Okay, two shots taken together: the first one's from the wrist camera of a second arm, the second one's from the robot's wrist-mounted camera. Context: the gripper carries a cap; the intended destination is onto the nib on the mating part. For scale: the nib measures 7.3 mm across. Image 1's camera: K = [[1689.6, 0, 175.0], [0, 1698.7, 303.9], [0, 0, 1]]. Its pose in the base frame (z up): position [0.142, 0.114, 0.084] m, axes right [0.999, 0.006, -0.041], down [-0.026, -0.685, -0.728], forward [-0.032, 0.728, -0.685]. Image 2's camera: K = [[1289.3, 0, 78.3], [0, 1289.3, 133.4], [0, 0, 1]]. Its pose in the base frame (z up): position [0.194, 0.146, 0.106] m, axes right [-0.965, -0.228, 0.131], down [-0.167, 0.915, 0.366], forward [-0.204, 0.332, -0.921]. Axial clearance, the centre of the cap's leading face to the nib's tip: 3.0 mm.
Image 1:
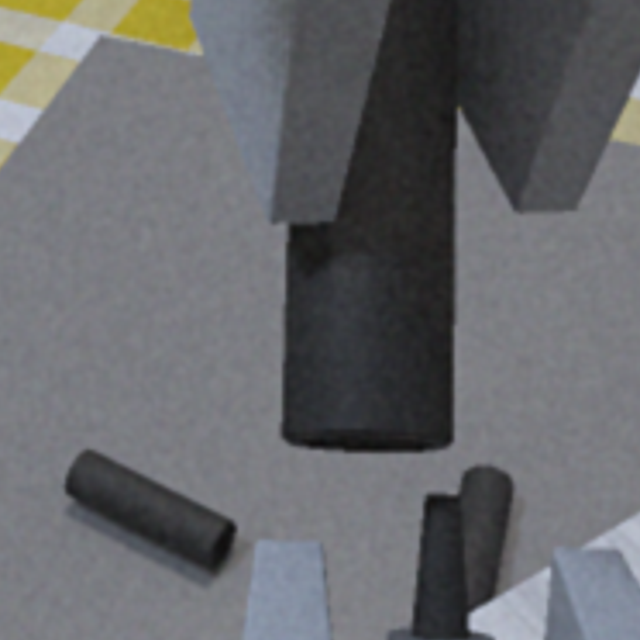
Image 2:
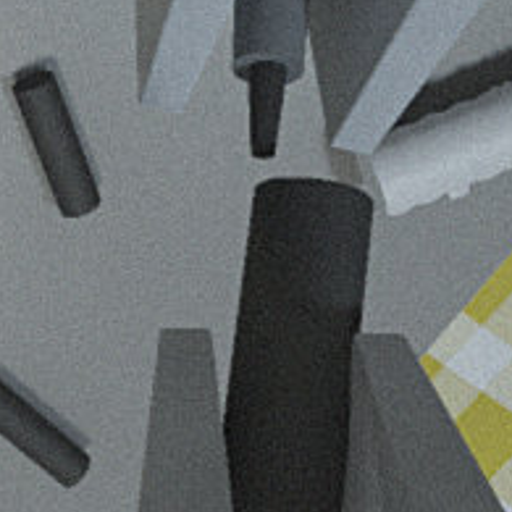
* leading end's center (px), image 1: (366, 444)
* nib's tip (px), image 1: (442, 495)
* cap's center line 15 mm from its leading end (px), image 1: (371, 205)
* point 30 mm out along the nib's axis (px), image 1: (450, 6)
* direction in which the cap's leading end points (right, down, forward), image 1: [-0.04, 0.98, -0.19]
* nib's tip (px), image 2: (262, 154)
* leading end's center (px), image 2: (313, 193)
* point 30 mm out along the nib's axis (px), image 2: (242, 498)
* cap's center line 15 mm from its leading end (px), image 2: (293, 363)
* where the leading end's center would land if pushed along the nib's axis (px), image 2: (315, 162)
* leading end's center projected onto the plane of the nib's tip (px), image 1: (365, 494)

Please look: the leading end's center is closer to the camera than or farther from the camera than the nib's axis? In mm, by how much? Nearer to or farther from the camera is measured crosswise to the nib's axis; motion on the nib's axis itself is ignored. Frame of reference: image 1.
1.1 mm closer

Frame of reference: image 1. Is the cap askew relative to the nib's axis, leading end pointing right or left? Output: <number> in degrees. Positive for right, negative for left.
0

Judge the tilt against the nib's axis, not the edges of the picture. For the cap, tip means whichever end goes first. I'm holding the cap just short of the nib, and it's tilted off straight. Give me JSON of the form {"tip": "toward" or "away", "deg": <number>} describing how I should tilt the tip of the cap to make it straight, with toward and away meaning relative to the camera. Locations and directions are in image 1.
{"tip": "away", "deg": 9}

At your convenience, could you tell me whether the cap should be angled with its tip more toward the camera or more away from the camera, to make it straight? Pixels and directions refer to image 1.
Away

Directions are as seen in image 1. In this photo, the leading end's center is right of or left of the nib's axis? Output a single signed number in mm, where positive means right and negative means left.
-4.7

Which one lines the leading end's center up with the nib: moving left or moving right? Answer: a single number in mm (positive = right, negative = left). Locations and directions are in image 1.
4.7
